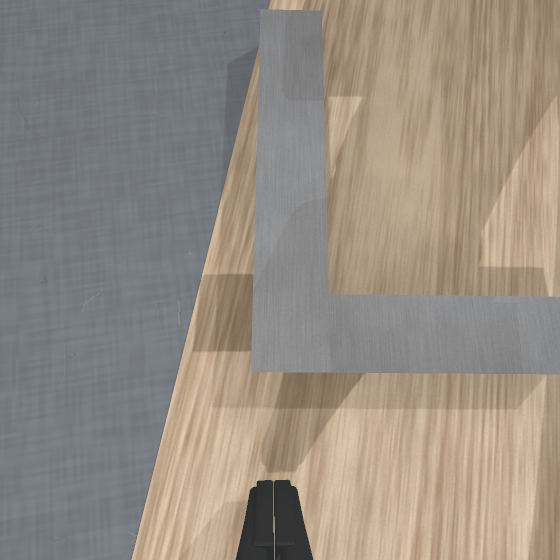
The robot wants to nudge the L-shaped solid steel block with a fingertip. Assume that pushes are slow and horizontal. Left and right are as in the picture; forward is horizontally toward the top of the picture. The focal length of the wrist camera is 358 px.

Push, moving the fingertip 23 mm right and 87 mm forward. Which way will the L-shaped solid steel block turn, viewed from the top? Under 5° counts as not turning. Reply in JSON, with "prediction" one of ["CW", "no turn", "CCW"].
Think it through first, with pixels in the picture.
The push goes from (273, 493) to (333, 245).
In the picture, it goes mostly up.
The center of mass is at (341, 231).
The push's line passes through the center of mass.
Pushing up, through the center of mass, slides it with almost no turn.
Answer: {"prediction": "no turn"}
